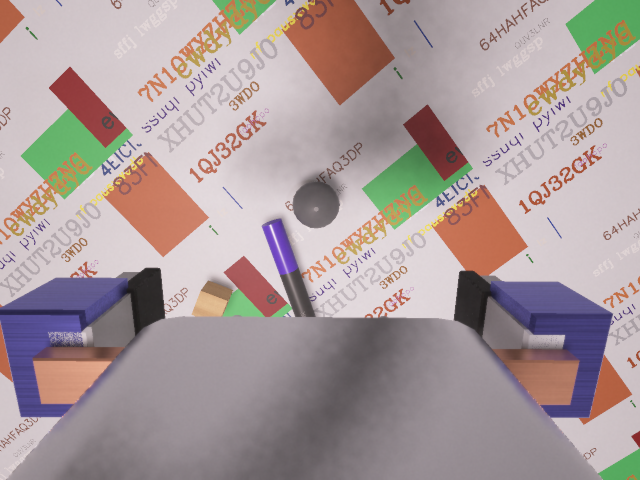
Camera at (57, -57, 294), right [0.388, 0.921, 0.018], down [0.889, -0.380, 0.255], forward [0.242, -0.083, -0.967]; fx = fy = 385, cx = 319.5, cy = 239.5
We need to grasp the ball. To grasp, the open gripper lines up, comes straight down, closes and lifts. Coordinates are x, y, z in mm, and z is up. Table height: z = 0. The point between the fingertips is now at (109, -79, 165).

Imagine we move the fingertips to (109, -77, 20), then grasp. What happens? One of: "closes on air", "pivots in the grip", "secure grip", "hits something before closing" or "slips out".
secure grip

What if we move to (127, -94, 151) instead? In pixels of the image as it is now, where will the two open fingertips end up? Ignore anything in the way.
(168, 338) and (423, 339)

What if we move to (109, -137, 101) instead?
(113, 290) and (310, 292)
